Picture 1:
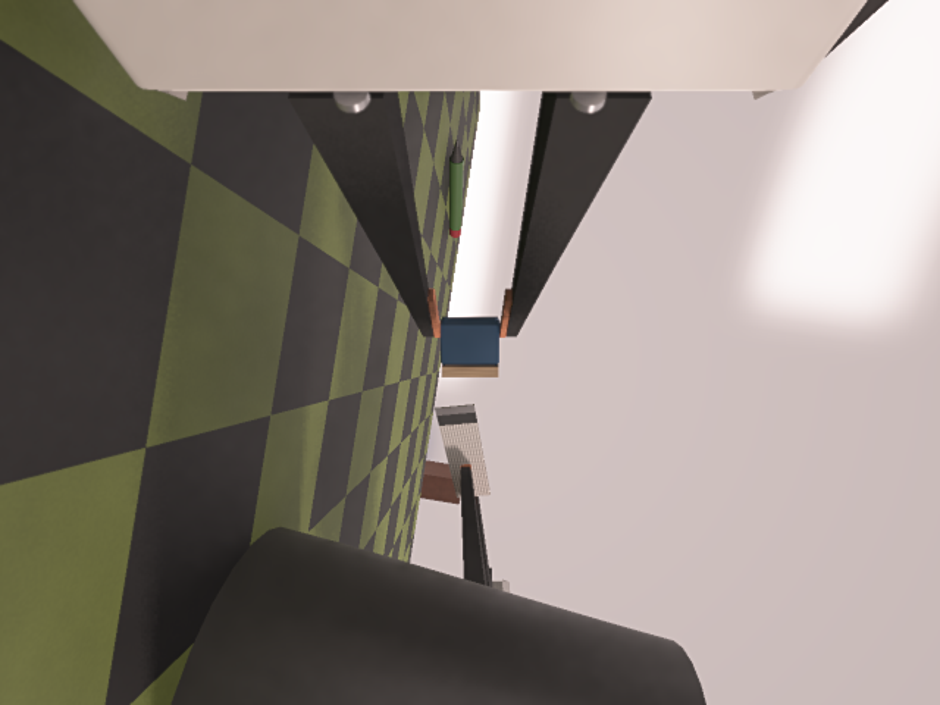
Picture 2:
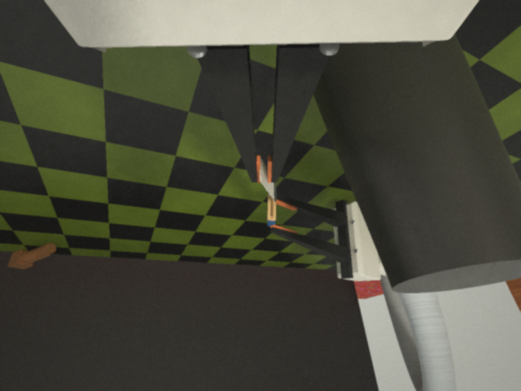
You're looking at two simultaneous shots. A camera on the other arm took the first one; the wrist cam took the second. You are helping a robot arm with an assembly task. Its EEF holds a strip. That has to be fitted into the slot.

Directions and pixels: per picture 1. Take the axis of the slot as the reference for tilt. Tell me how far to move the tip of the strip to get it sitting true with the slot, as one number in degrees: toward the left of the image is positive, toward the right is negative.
-8°

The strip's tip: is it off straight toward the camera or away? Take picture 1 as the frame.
Toward, by 11°.

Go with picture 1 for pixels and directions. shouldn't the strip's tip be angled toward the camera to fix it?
no

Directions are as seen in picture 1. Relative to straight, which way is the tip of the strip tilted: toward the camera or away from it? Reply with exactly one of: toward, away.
toward

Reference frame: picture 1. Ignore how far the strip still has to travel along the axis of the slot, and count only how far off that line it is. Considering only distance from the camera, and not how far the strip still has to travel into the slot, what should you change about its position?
Move it farther from the camera

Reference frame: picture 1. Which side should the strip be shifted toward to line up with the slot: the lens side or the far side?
the far side

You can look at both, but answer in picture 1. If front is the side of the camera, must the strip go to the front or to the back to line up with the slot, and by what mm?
To the back, 2.8 mm.

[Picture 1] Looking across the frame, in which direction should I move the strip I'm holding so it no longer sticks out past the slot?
To the right.

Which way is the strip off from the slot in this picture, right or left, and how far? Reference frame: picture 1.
Left, 6.4 mm

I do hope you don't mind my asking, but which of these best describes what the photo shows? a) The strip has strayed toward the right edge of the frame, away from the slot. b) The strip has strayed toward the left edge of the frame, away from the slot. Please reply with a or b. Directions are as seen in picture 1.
b
